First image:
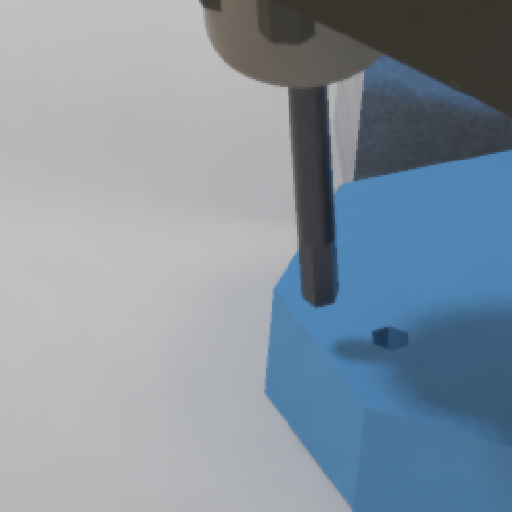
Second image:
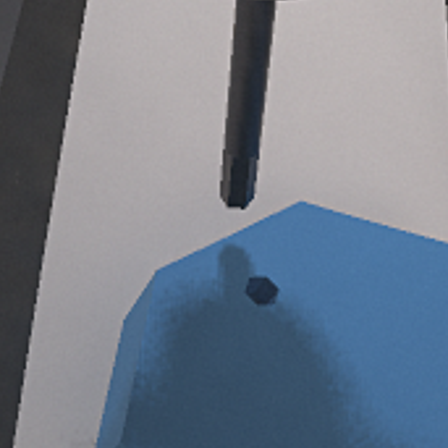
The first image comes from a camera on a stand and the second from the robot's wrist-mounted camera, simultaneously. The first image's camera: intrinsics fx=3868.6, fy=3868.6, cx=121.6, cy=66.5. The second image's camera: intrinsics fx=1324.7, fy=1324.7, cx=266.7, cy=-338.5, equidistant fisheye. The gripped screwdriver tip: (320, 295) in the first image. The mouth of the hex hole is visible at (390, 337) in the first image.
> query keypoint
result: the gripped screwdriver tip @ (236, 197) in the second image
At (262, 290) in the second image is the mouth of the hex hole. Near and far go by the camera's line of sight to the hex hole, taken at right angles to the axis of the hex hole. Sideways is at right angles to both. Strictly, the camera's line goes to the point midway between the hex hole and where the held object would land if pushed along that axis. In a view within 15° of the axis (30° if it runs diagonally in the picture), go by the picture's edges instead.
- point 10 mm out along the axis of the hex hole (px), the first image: (399, 261)
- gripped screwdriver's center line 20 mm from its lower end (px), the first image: (312, 169)
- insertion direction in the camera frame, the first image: [-0.05, 0.85, 0.53]
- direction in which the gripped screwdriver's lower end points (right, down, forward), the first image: [0.08, 0.68, 0.73]
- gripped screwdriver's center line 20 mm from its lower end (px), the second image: (247, 86)
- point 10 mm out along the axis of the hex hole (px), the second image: (293, 251)
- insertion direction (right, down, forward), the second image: [-0.35, 0.78, 0.53]
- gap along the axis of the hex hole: 0.0081 m
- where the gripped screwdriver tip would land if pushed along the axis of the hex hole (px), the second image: (213, 231)
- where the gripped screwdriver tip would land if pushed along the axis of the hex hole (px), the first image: (314, 357)
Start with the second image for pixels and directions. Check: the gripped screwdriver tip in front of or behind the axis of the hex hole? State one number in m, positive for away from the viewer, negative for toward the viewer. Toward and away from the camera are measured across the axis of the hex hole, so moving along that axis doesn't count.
0.0032
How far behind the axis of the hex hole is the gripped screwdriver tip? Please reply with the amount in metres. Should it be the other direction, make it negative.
0.0032
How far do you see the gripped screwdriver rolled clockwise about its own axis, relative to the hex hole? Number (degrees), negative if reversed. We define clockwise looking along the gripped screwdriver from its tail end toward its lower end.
17.8
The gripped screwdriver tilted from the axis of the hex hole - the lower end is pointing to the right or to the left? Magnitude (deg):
right, 15.8 degrees
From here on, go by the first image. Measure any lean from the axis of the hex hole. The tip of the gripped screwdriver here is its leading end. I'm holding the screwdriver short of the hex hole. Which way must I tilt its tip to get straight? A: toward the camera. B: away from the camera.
A
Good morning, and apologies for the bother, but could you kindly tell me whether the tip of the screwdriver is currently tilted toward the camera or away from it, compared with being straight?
Away
